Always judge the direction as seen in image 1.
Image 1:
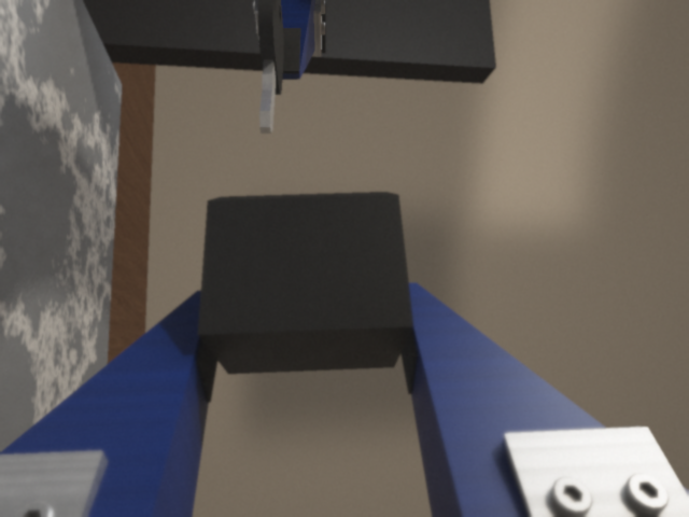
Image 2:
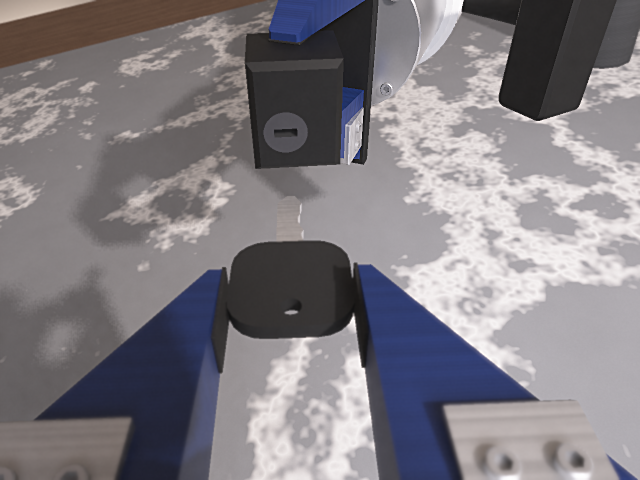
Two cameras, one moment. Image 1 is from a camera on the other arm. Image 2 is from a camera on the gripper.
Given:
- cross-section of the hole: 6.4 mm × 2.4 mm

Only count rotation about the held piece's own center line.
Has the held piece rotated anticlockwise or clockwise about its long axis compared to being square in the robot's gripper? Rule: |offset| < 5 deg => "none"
none
